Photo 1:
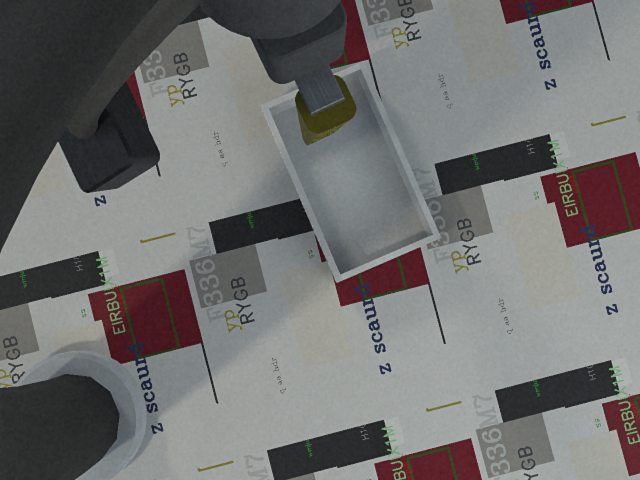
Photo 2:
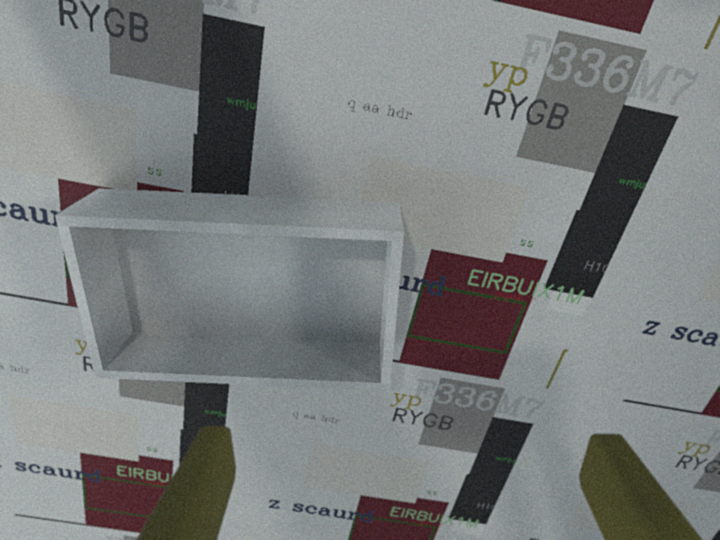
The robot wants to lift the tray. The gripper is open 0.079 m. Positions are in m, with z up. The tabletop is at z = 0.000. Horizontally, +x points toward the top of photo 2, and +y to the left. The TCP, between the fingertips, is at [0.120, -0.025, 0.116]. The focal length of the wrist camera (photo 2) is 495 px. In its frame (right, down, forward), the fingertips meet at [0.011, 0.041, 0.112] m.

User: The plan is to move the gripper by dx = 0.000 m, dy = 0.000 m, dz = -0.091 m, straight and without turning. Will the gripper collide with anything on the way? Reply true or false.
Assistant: false

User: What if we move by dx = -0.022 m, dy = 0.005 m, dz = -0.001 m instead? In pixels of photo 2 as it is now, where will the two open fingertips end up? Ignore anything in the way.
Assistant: [224, 509] and [543, 516]

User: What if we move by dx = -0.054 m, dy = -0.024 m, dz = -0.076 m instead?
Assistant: [352, 403] and [545, 407]

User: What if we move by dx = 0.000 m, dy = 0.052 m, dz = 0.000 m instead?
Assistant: [4, 446] and [350, 453]

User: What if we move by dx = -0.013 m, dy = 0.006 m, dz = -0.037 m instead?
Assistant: [247, 386] and [507, 391]

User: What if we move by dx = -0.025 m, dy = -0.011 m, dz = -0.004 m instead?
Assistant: [292, 512] and [603, 518]

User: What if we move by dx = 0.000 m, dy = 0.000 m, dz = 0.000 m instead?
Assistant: [233, 449] and [584, 456]

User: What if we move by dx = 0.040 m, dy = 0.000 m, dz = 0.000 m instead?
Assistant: [209, 297] and [626, 303]
